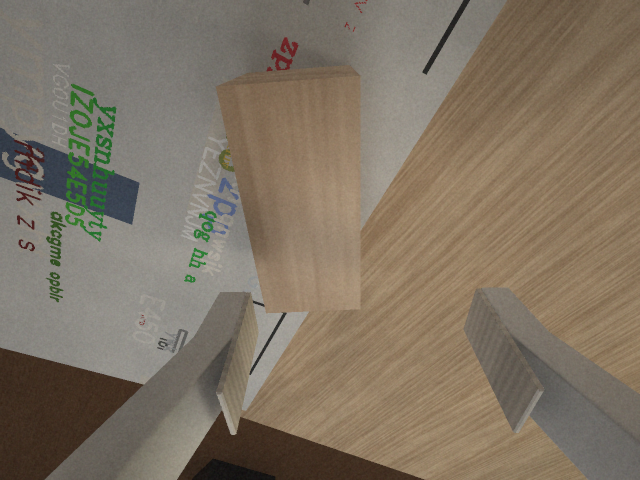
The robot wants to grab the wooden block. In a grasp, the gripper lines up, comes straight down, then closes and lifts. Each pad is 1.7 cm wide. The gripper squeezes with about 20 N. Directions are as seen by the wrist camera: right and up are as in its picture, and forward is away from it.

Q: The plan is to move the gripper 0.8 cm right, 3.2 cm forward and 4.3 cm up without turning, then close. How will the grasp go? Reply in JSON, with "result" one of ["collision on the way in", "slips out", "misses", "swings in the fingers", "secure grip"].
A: {"result": "collision on the way in"}

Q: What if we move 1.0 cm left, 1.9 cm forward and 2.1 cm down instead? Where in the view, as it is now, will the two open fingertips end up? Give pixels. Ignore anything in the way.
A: (239, 357) and (418, 355)

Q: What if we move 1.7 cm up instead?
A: (255, 257) and (468, 253)
